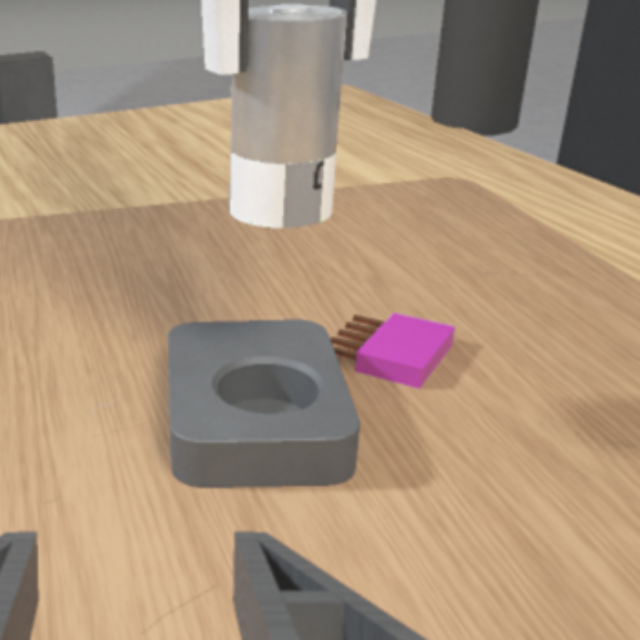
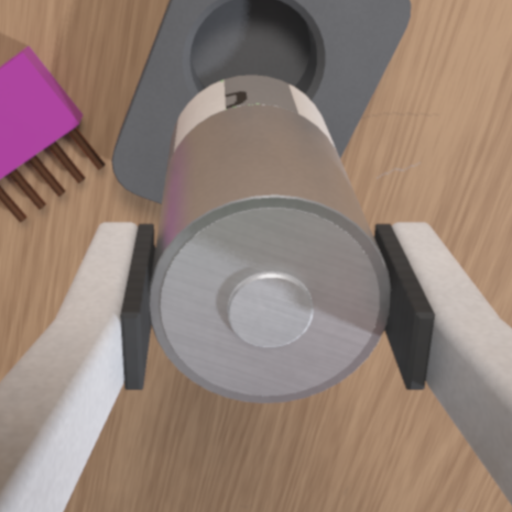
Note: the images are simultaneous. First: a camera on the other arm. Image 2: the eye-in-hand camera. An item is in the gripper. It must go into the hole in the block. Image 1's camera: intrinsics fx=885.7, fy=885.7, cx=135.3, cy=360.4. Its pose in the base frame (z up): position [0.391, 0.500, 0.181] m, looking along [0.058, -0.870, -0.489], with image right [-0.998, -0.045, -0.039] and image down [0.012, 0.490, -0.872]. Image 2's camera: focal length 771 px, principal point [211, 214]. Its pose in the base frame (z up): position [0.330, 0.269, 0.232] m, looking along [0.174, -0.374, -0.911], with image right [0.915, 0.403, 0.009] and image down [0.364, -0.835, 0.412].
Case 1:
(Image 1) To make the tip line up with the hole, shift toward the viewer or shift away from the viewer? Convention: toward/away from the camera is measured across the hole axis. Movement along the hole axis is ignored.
Toward
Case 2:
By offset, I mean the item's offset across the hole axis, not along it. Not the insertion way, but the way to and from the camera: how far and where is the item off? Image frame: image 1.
6.1 mm too far from the camera
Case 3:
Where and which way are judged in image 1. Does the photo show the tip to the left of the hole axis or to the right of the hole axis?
Right
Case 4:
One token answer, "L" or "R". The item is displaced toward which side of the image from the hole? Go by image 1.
R
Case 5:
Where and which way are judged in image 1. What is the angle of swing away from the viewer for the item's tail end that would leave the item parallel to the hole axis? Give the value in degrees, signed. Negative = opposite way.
-0.6
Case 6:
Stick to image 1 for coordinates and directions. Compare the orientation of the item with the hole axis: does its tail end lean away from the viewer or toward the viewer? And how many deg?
0.6 degrees away
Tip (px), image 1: [280, 211]
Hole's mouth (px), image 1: [267, 383]
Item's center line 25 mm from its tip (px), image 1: [283, 134]
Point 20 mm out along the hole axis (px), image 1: [269, 333]
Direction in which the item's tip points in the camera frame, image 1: [0.03, 0.88, 0.48]
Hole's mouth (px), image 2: [254, 62]
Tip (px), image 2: [249, 152]
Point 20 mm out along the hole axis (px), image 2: [258, 80]
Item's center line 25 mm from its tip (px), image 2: [255, 201]
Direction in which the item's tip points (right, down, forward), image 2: [0.00, -0.42, 0.91]
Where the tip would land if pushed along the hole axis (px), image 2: [237, 77]
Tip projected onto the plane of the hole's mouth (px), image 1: [273, 375]
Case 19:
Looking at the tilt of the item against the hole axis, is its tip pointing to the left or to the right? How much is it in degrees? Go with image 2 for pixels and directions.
0.5 degrees right
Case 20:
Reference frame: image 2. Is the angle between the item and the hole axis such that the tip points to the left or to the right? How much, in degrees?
0.5 degrees right
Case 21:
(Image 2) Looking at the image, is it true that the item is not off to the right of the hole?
Yes
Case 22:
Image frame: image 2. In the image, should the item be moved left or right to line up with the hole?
Right
